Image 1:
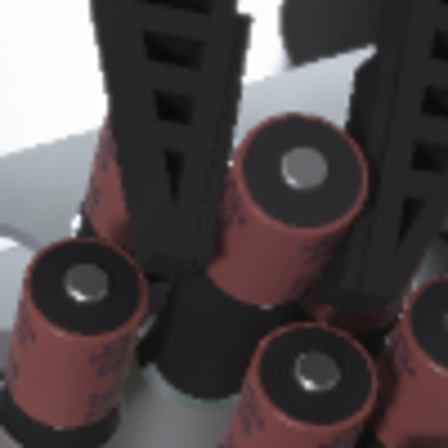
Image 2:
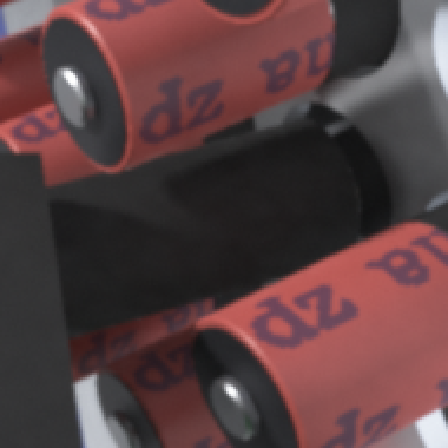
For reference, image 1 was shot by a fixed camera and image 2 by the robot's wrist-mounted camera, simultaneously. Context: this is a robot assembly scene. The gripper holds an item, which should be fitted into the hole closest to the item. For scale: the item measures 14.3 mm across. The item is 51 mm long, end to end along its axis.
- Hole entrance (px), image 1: (200, 355)
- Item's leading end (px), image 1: (205, 347)
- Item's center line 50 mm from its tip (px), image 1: (302, 171)
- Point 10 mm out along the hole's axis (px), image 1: (214, 311)
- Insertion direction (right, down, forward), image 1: [-0.08, 0.51, 0.86]
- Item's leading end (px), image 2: (321, 189)
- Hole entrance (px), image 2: (331, 179)
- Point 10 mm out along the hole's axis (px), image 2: (246, 218)
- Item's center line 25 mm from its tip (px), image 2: (79, 256)
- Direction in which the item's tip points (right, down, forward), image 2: [0.96, -0.26, 0.13]
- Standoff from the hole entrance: 1.3 mm
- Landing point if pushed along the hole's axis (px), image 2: (332, 184)
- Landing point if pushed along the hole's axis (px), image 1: (203, 353)
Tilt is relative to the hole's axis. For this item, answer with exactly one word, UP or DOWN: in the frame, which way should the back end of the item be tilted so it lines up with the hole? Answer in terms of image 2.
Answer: DOWN
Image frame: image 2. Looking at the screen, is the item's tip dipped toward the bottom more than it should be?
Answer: Yes
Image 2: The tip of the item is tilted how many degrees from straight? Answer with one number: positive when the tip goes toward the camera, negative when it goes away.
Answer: +6°
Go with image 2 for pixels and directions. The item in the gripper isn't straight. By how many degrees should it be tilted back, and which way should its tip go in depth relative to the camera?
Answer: 6°, tip away from the camera
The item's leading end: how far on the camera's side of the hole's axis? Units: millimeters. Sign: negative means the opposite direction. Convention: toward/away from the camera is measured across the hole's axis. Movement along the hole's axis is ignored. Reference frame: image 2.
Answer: -0.2
